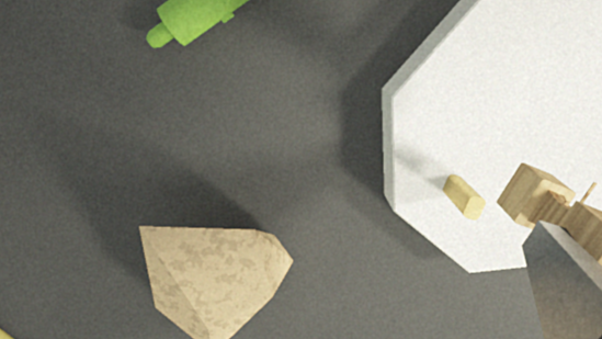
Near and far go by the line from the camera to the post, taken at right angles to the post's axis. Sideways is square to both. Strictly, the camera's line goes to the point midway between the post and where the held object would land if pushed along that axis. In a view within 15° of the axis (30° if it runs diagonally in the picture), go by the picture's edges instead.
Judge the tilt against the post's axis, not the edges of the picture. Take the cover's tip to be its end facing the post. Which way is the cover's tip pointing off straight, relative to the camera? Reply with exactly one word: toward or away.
toward

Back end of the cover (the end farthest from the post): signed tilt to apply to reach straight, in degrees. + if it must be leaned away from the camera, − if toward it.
-6°

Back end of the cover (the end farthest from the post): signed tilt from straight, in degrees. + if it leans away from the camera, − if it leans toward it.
6°

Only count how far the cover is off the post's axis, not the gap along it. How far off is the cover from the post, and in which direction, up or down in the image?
12.8 mm up

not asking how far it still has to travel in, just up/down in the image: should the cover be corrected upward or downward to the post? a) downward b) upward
a

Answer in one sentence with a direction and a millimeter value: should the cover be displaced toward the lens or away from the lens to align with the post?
It should be displaced 0.9 mm toward the lens.

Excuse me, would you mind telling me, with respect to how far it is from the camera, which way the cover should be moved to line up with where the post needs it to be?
Nearer the camera

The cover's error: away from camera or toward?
Away from the camera.

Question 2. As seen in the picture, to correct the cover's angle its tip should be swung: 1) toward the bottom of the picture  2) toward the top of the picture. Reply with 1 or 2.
1

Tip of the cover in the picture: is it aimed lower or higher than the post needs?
higher

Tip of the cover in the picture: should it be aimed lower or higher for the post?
lower

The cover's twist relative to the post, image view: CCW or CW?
CW

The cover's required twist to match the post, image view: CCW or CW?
CCW

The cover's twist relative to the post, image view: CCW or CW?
CW
